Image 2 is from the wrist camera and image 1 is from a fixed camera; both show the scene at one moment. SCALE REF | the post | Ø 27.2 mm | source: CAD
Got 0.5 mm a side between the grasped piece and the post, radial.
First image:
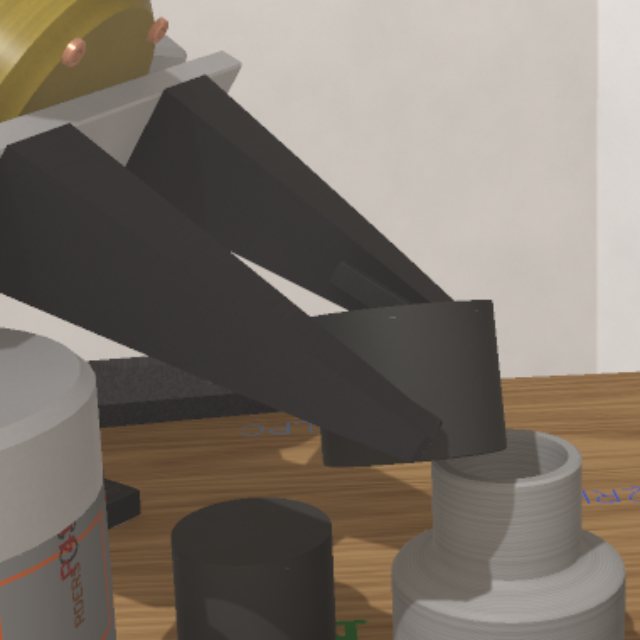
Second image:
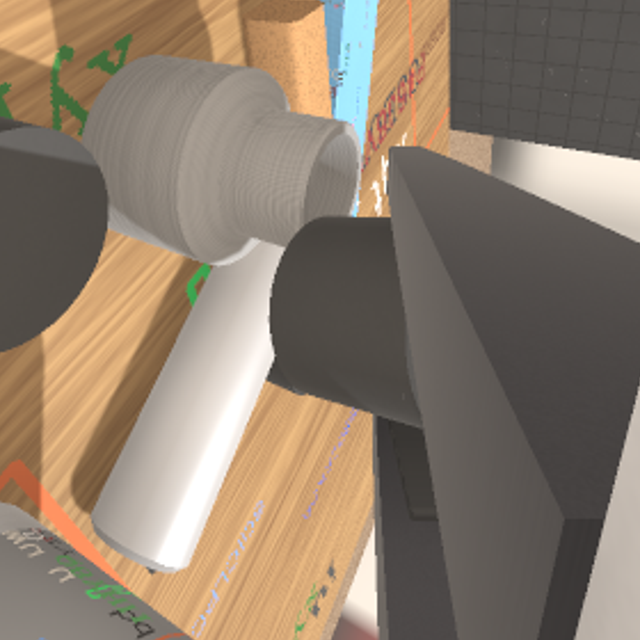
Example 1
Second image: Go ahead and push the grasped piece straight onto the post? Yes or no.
No. Swing the grasped piece's back end 10° toward the bottom of the picture and 16° away from the viewer, pivoting on its leading end. Move the grasped piece 21 mm toward the top of the picture and 2 mm away from the viewer. Then push it straight on.
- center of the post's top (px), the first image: (506, 454)
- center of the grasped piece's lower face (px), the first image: (415, 457)
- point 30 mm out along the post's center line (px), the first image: (504, 295)
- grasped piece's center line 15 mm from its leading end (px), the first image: (406, 369)
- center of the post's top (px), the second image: (335, 189)
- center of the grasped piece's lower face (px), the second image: (327, 303)
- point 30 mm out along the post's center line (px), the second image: (494, 227)
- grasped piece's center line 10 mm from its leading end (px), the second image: (373, 310)
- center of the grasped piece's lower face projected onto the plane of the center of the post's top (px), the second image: (302, 294)
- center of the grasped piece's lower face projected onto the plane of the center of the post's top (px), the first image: (415, 485)
